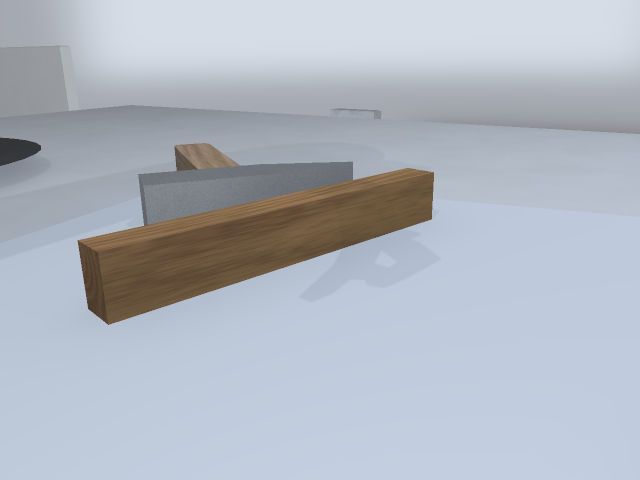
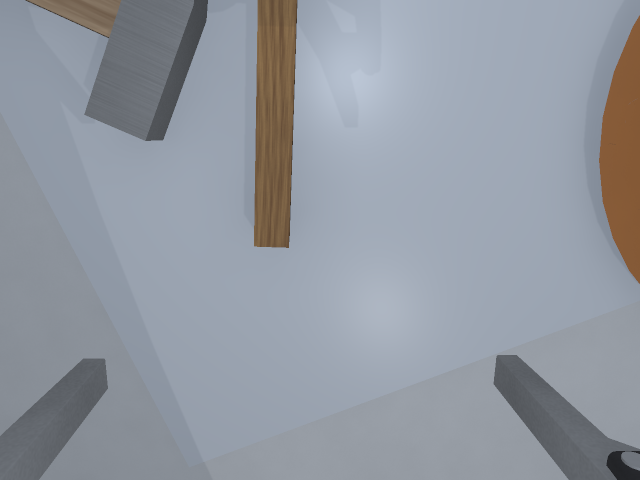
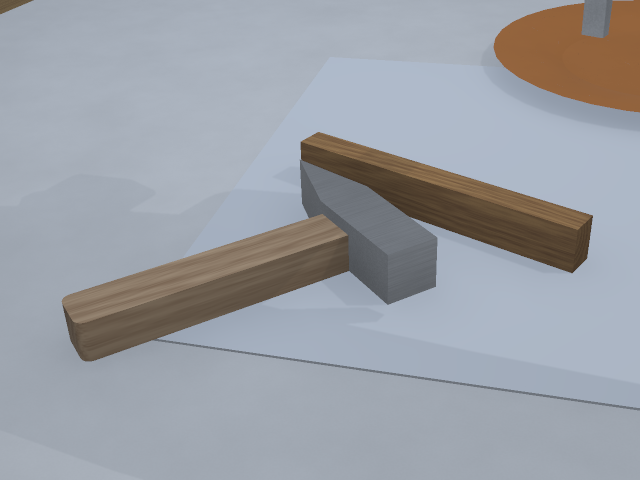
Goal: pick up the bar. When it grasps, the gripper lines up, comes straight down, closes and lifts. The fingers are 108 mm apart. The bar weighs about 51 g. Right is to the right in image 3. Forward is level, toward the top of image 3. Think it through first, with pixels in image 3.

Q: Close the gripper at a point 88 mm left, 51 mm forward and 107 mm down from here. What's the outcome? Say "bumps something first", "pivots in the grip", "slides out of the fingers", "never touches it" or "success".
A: Open fingertips: (379, 204) and (478, 131)
Their height above the table: 32 mm
Way in: clear.
Between the pads: nothing. They close 5 mm short of it.
Answer: never touches it
